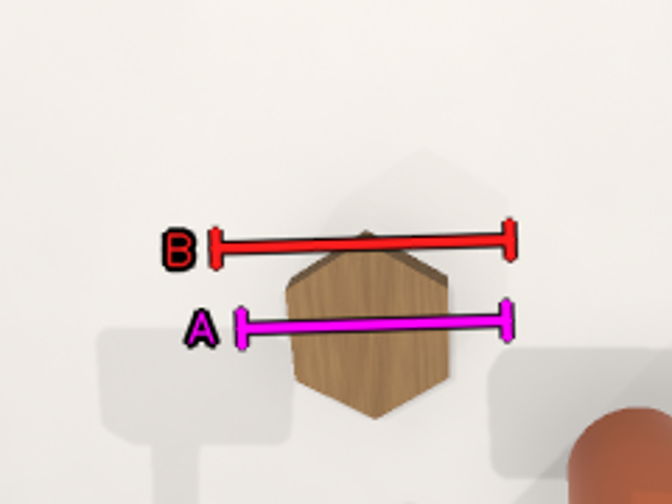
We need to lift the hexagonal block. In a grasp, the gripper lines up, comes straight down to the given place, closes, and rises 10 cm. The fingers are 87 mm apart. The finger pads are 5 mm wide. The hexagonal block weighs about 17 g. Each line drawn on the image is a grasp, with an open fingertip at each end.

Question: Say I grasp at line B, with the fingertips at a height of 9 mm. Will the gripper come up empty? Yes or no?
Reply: Yes
